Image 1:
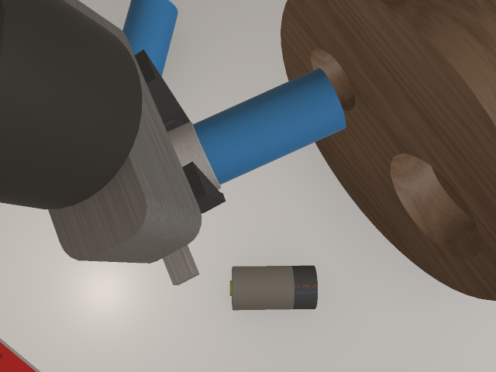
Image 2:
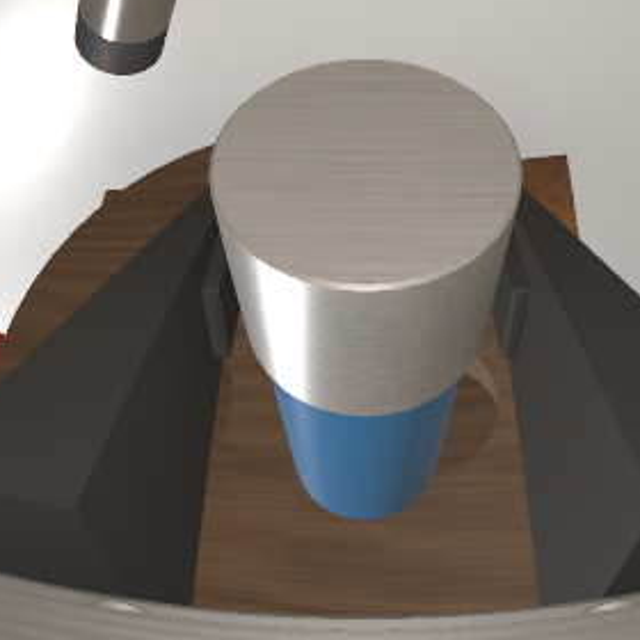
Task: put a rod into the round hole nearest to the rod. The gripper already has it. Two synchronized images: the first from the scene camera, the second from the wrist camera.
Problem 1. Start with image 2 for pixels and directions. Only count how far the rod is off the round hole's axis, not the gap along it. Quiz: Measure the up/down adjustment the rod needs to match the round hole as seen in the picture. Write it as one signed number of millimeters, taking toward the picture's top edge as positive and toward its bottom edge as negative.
+14.1 mm
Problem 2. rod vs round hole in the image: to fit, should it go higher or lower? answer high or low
high
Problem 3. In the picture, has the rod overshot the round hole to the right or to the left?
It has overshot to the left.
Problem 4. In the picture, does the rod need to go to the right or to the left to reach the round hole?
It needs to go to the right.
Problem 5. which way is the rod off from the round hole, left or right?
left
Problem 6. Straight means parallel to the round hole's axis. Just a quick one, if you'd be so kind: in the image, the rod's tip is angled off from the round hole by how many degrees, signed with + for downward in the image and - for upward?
+8°
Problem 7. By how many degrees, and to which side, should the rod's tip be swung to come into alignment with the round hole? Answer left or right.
11 degrees, right
